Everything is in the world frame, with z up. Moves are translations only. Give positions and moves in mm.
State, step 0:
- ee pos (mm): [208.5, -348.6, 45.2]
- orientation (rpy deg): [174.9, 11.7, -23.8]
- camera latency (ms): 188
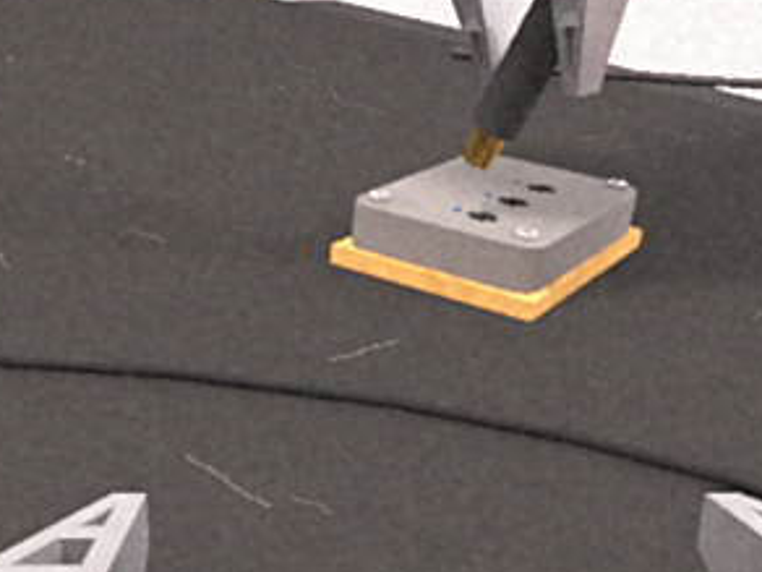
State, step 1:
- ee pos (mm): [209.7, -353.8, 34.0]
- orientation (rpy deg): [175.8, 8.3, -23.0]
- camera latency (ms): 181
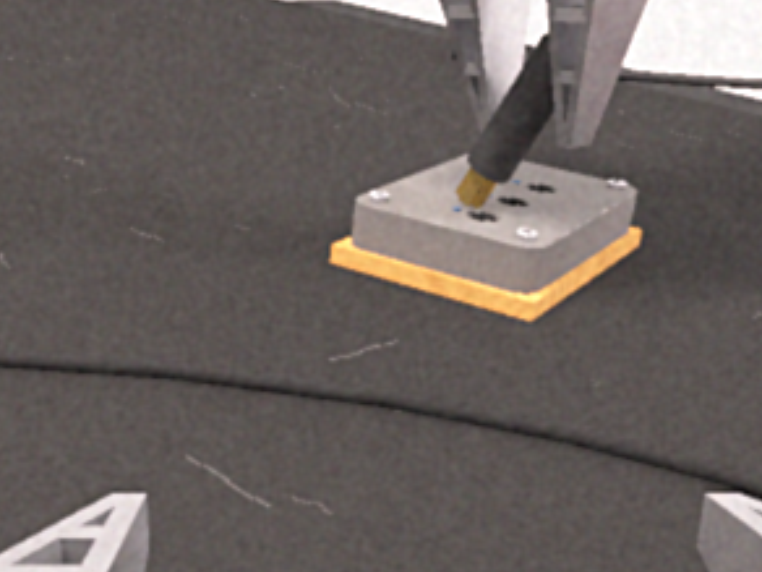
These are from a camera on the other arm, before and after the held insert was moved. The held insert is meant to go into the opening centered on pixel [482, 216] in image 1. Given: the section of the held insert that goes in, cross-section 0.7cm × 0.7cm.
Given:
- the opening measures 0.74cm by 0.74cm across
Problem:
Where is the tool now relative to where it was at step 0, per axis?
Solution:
[1.2, -5.2, -11.2]
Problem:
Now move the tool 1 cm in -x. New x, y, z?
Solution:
[199.7, -353.8, 34.0]
